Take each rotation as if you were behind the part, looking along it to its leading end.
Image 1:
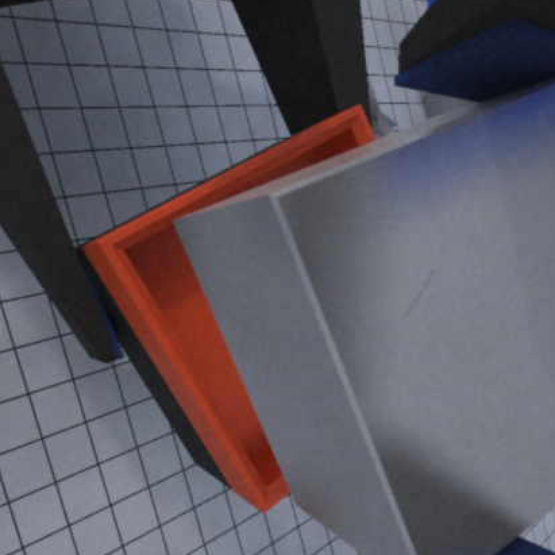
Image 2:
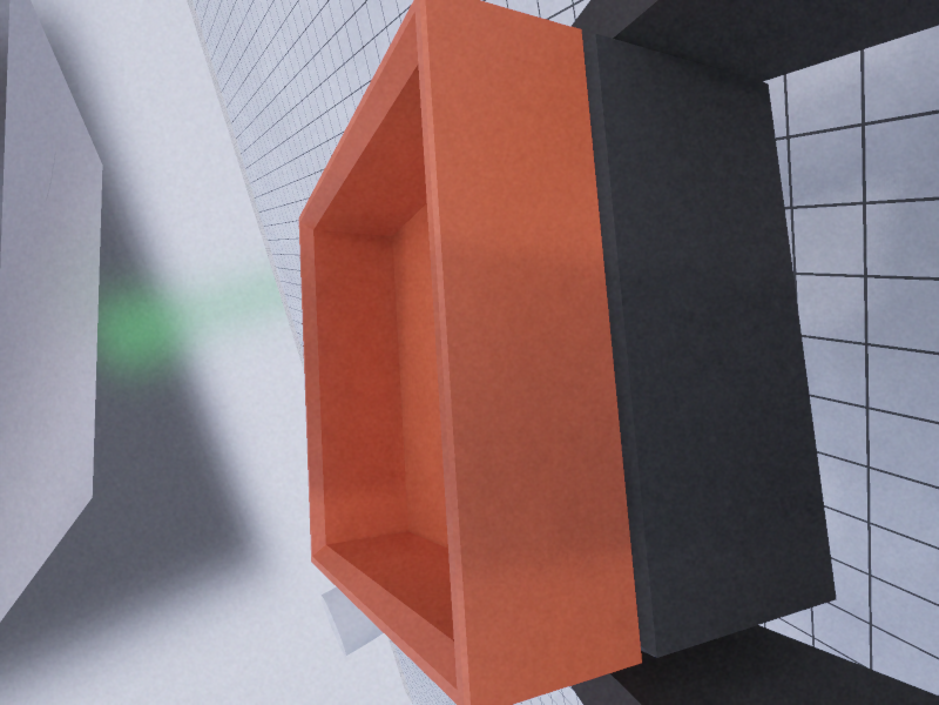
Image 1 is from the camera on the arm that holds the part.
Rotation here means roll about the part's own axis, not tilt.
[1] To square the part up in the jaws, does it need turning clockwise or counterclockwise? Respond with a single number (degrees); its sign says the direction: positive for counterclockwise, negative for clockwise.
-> -25
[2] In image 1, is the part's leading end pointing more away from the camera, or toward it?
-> Away
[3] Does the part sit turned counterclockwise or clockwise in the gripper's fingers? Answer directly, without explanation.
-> Counterclockwise
